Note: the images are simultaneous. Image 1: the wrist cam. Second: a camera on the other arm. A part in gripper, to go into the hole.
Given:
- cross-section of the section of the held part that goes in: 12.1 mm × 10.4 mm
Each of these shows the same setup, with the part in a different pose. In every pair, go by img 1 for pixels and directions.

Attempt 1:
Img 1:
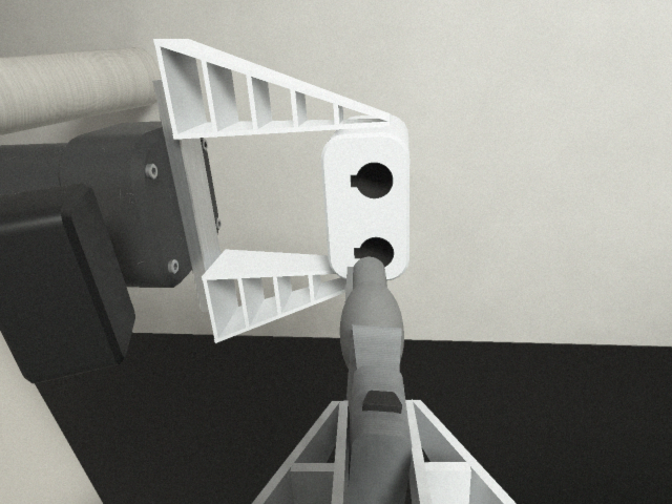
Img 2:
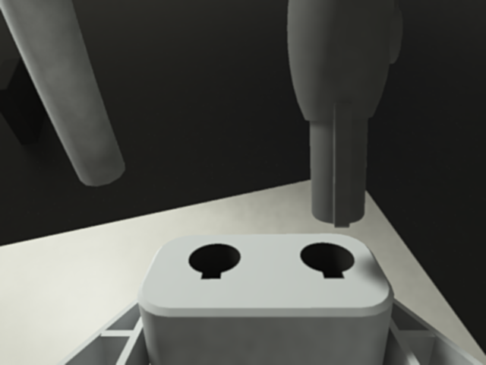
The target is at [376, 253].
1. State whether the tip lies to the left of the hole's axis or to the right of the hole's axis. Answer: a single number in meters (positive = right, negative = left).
-0.0016
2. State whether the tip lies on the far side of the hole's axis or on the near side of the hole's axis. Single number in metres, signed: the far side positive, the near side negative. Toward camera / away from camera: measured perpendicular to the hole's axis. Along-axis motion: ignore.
0.0014
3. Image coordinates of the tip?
[368, 271]
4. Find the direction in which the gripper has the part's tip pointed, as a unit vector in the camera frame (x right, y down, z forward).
[0.05, -0.37, 0.93]

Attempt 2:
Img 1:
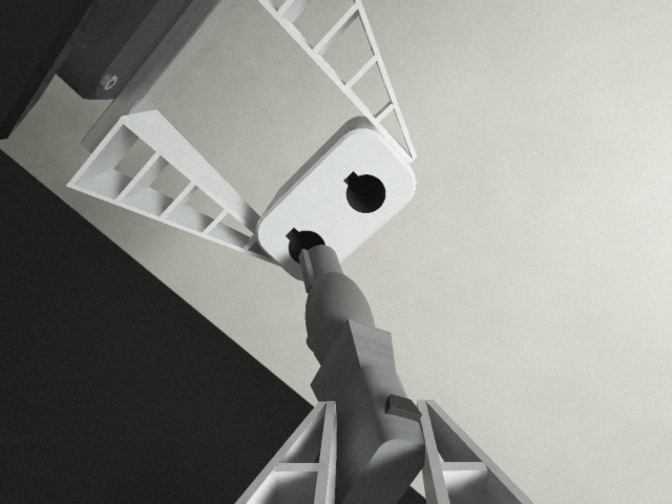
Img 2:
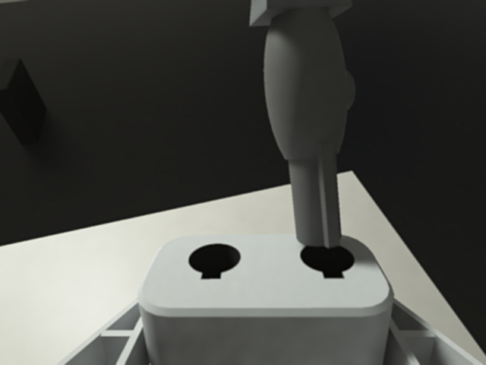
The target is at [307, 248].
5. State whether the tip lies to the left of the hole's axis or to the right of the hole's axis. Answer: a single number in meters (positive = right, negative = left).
0.0048
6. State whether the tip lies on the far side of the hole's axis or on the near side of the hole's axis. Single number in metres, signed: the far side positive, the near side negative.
0.0019
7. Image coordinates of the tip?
[320, 259]
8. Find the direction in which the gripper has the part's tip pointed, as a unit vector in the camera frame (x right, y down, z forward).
[-0.16, -0.43, 0.89]

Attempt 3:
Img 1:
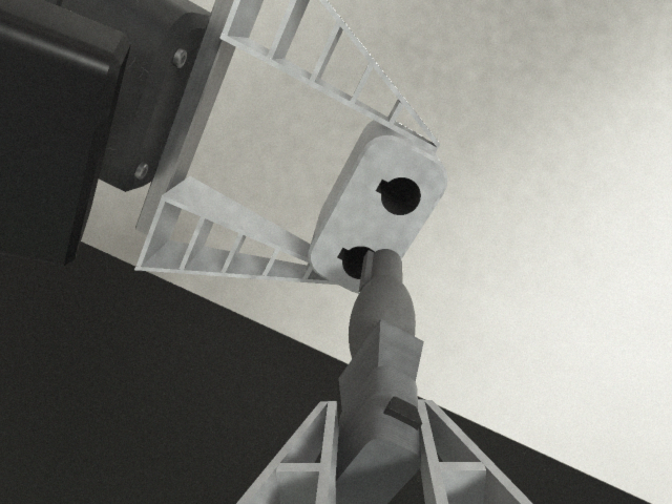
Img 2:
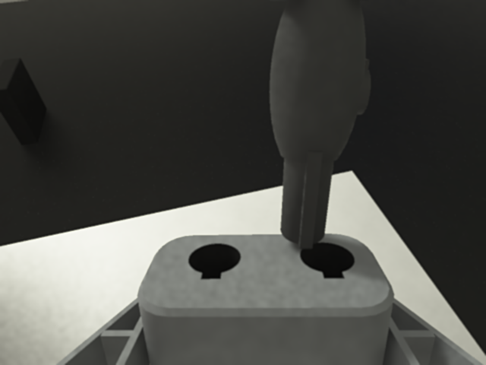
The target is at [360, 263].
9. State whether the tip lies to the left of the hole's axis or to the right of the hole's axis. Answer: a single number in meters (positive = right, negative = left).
0.0077
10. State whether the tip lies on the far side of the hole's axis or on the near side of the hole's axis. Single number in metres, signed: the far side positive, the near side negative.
-0.0009
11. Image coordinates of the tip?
[385, 263]
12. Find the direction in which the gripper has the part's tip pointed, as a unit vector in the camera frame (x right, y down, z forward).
[0.12, -0.41, 0.90]

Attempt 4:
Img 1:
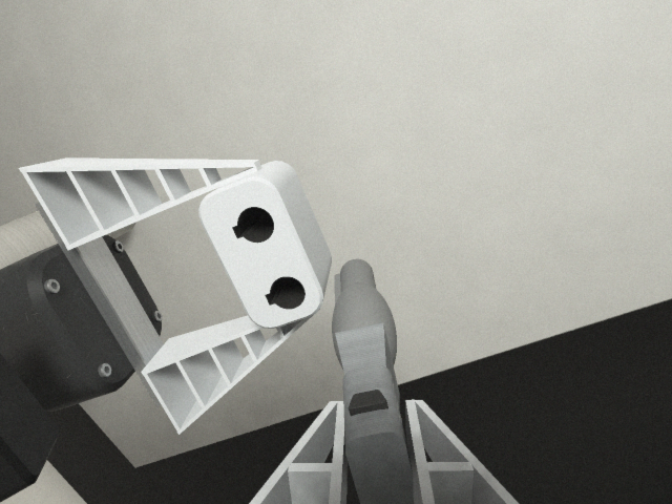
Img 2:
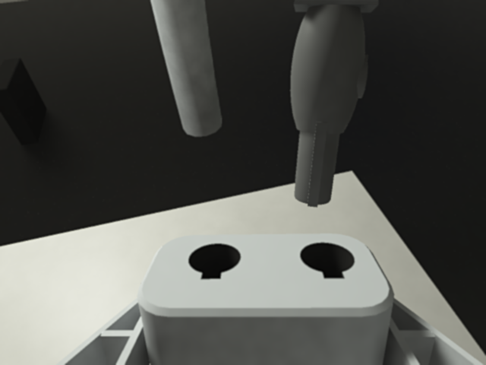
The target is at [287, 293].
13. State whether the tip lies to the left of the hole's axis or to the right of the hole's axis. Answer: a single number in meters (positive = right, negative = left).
0.0200
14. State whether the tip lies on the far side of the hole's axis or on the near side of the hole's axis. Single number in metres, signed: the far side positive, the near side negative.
-0.0139
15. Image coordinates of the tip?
[356, 273]
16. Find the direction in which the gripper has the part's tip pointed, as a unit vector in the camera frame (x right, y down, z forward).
[-0.01, -0.36, 0.93]

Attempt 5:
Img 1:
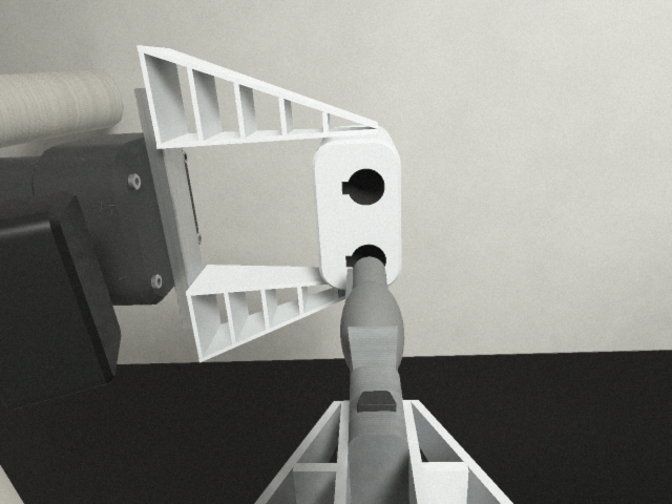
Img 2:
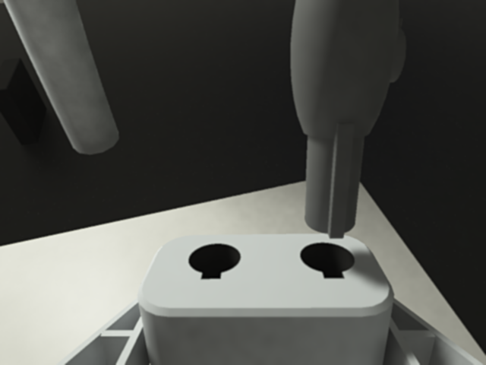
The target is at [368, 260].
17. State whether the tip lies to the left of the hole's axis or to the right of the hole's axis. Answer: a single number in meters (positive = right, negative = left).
0.0000
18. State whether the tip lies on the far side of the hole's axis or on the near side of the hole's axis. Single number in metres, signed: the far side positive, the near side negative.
0.0000
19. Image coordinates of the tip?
[369, 271]
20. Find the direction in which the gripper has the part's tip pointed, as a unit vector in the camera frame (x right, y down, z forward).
[0.05, -0.37, 0.93]
